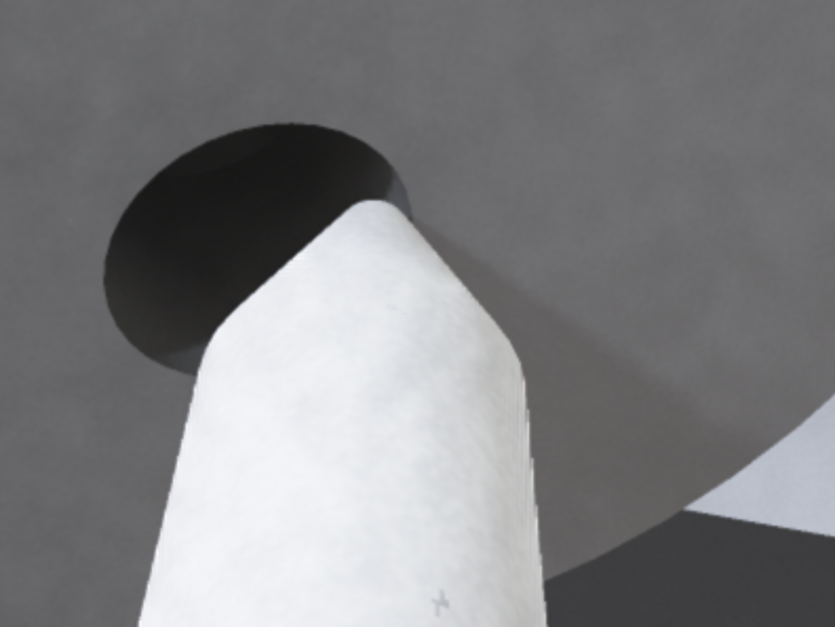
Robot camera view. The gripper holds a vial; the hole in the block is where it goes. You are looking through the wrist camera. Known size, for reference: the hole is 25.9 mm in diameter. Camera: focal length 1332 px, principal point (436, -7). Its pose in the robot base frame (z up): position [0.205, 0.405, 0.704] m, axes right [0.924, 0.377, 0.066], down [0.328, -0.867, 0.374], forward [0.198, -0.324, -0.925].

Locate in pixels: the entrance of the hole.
(263, 256)

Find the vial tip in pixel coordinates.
(374, 229)

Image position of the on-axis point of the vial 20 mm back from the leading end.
(362, 396)

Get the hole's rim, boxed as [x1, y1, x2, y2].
[104, 123, 412, 378]

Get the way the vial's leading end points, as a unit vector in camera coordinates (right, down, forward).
[0.00, -0.42, 0.91]

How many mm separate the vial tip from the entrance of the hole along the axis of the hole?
1.1 mm

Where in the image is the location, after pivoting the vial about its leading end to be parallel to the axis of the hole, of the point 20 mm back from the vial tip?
(458, 398)

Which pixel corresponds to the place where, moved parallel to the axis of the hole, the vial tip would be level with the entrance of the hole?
(370, 221)

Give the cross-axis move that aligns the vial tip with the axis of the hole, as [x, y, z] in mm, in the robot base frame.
[-7.6, -4.8, 2.4]

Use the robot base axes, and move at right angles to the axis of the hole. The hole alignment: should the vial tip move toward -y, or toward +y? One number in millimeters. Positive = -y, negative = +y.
4.8

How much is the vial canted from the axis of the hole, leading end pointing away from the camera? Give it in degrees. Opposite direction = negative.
9

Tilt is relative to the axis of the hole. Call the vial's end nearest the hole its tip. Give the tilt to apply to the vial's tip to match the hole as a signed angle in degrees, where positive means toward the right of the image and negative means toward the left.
-18°

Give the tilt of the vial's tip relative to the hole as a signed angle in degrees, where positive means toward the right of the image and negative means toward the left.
+18°

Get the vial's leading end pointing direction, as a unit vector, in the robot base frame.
[0.04, 0.07, -1.00]
